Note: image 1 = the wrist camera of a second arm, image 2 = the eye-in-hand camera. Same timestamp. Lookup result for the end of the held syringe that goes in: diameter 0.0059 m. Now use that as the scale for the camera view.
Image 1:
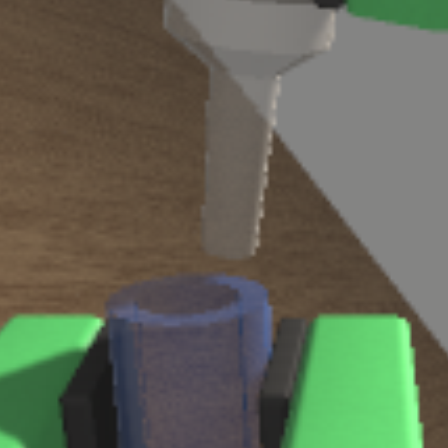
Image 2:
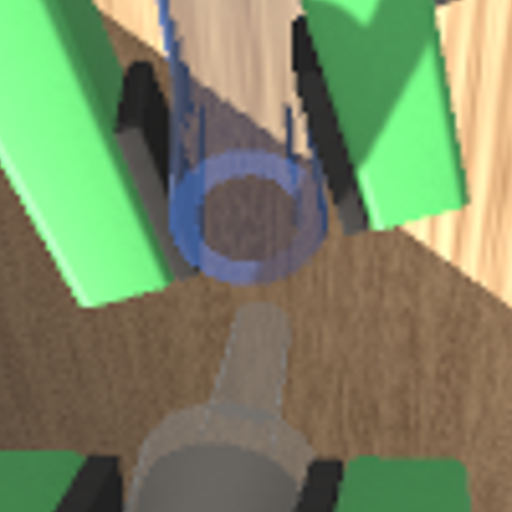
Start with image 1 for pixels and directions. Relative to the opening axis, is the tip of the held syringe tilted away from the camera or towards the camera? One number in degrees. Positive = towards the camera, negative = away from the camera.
-4
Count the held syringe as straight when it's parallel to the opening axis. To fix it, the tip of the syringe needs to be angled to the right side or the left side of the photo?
It needs to be angled to the right side.
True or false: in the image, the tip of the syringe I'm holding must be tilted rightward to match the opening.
True
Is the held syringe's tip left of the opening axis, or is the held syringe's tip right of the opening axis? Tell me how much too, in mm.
3.7 mm right
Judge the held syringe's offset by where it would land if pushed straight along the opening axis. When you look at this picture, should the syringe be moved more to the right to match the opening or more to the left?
left
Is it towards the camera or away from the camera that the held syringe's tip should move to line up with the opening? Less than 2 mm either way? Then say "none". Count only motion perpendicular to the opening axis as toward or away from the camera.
towards
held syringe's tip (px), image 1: (229, 249)
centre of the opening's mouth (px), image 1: (188, 298)
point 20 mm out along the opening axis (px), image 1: (171, 53)
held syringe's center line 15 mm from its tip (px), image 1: (243, 84)
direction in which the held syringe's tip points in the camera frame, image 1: [-0.14, 0.92, 0.37]
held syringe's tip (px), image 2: (263, 323)
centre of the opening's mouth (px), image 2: (248, 219)
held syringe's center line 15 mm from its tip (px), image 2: (238, 436)
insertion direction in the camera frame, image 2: [-0.12, -0.66, 0.74]
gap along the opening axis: 1.3 mm
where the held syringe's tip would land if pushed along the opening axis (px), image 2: (262, 314)
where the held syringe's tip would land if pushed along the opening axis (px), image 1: (230, 263)
